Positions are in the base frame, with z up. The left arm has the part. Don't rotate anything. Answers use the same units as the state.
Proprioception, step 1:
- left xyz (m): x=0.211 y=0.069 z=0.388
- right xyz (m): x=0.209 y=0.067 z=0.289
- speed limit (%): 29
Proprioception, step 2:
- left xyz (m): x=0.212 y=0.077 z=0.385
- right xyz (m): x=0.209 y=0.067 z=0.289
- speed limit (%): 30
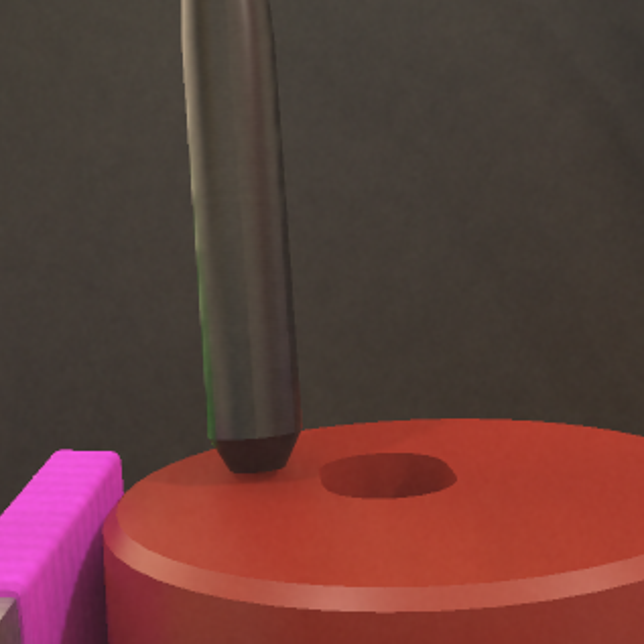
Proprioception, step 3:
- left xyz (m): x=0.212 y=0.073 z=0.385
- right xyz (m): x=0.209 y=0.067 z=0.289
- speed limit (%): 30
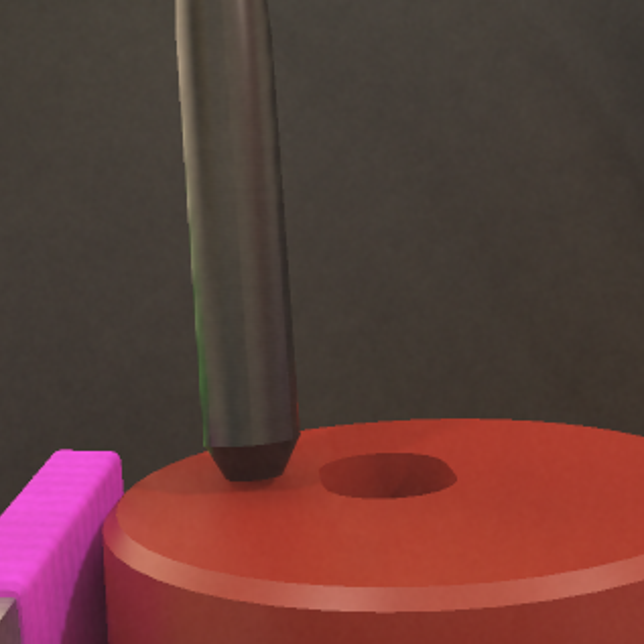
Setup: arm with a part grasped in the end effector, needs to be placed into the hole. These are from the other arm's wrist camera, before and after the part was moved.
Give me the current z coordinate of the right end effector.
0.289 m

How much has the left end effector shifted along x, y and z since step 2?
x=0.000 y=-0.004 z=0.000

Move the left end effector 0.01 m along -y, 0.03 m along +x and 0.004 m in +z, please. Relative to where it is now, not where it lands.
x=0.030 y=-0.010 z=0.004
